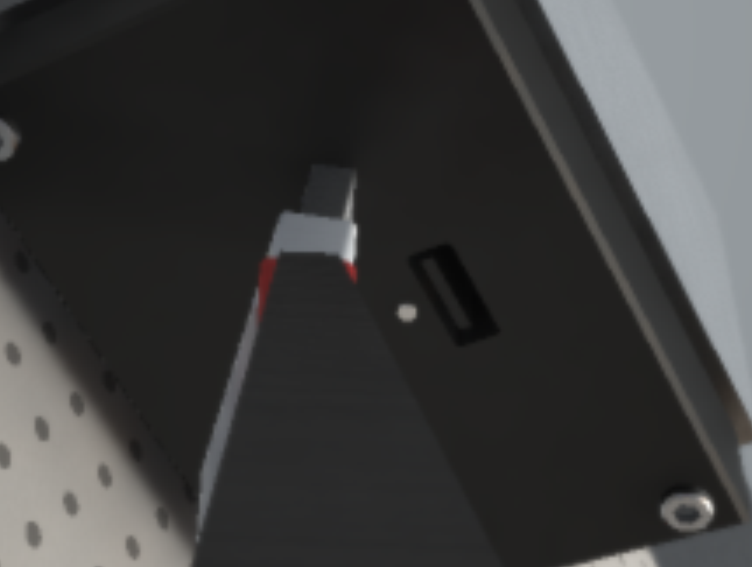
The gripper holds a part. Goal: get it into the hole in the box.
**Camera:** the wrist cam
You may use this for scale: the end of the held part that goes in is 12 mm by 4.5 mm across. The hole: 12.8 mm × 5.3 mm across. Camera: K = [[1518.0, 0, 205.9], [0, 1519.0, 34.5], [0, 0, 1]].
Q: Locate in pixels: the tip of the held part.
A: (330, 214)

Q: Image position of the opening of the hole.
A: (453, 295)

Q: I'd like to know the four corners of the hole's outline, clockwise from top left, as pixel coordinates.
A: (404, 257), (450, 241), (502, 333), (456, 348)

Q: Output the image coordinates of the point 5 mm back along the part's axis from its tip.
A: (323, 240)

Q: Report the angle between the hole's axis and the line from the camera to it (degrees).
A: 36 degrees

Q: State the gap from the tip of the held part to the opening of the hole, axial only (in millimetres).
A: 0 mm

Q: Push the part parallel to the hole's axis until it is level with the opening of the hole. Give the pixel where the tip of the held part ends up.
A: (330, 212)

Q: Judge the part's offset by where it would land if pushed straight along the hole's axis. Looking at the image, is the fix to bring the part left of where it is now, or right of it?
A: The fix is to bring it right.

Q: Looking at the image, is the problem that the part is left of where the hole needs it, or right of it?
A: It's left of it.

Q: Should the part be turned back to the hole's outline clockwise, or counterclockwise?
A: counterclockwise

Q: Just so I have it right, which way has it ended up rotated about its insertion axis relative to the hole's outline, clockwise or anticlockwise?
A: Clockwise

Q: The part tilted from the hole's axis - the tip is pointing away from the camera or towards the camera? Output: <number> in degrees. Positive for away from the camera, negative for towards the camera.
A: +1

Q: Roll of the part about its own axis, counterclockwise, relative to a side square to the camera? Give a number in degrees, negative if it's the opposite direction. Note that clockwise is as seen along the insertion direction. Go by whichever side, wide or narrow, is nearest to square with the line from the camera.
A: +8

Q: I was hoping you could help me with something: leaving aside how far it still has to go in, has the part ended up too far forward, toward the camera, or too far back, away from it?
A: forward
